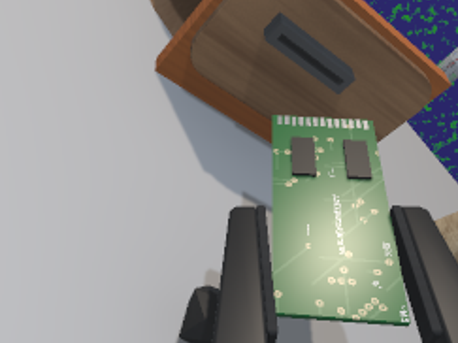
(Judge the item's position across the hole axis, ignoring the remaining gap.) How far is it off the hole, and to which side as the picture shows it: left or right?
1.2 mm to the left
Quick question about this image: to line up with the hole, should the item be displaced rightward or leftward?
It should be displaced rightward.
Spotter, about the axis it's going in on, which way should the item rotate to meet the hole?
Clockwise
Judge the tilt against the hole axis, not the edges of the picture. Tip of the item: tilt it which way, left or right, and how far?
5° to the left
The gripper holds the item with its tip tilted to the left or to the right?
The tip is tilted to the right.
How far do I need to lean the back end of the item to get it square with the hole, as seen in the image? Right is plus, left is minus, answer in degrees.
5°
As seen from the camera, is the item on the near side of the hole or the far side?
near
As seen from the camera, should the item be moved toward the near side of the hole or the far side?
far
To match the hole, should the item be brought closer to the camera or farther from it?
Farther
